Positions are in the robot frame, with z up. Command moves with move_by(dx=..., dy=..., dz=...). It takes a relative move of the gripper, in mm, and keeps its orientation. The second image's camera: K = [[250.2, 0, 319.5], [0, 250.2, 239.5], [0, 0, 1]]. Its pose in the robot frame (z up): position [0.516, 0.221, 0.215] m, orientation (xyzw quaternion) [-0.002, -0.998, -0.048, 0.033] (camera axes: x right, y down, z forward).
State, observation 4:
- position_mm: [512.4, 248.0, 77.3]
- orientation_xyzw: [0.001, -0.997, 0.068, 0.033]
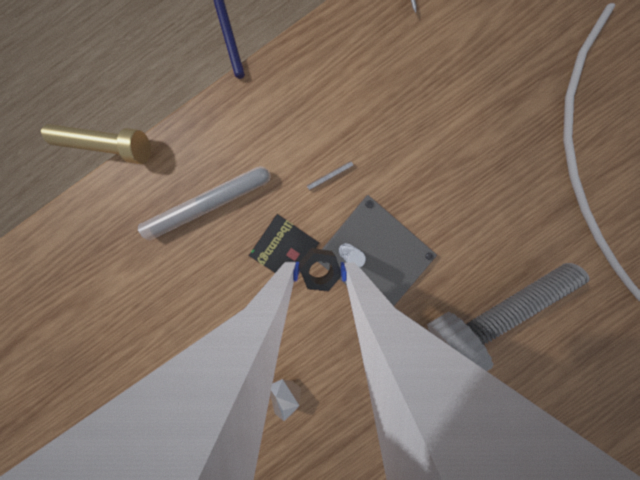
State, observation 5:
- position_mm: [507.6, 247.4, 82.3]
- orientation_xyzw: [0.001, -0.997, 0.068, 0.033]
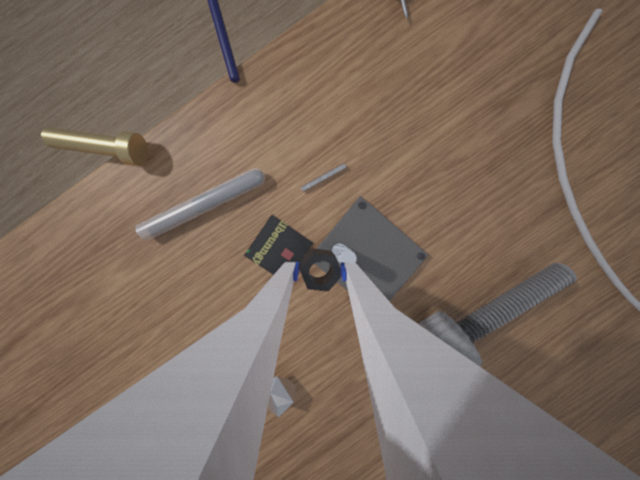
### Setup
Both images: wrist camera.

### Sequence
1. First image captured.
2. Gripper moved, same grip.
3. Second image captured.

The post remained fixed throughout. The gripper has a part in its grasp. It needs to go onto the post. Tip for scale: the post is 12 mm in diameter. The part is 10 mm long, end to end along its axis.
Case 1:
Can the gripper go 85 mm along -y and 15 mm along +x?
move_by(dx=15.0, dy=-85.0, dz=0.0)
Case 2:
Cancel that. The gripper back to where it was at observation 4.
move_by(dx=4.8, dy=0.6, dz=-5.0)
